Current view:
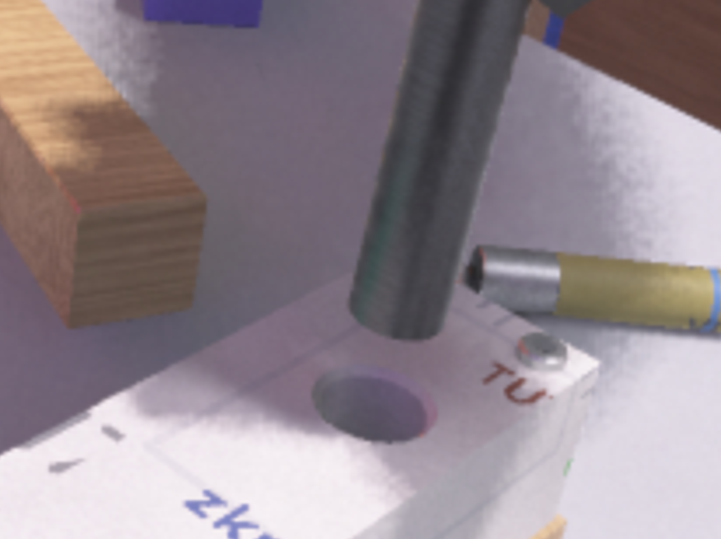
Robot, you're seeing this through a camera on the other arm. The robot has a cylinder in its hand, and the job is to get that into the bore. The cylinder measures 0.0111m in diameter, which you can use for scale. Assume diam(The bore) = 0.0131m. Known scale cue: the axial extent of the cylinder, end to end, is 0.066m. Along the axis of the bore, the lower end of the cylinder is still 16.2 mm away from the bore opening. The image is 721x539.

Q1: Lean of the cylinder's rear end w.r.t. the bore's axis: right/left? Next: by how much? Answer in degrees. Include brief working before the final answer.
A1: Bottom at (397, 311)
30 mm back along its center line: (456, 70)
If it were straight, that would be at (449, 70)
The difference has a component of 7.0 px right
At about 9.88 px/mm, that's 7.0 / 9.88 = 0.7 mm
Its rear end leans asin(0.7 / 30) = 1° that way, so its bottom points left
Answer: right, 1°

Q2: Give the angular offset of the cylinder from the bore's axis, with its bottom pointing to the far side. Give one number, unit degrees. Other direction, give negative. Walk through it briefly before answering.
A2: If it were straight, the cylinder would be seen about 57° from end-on
It's seen about 58° from end-on
Its rear end leans 58 - 57 = 1° to the far side, so its bottom points to the near side
Answer: -1

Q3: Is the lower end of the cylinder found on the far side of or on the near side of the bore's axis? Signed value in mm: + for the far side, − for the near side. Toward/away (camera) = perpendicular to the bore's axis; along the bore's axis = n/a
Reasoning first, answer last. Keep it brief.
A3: Bottom at (397, 311), bore at (374, 402)
Gap along the axis ≈ 16.2 mm
Pushed straight in, it lands at (372, 426)
Its miss has a component of 23.3 px to the near side
Scale that way ≈ 5.11 px/mm
Offset = 23.3 / 5.11 = 4.6 mm
Answer: -4.6

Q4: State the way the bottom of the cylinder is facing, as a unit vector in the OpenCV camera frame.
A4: [-0.15, 0.86, 0.49]

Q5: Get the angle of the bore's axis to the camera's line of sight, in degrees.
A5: 54°

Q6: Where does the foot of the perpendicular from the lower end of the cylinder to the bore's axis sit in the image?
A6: (398, 289)
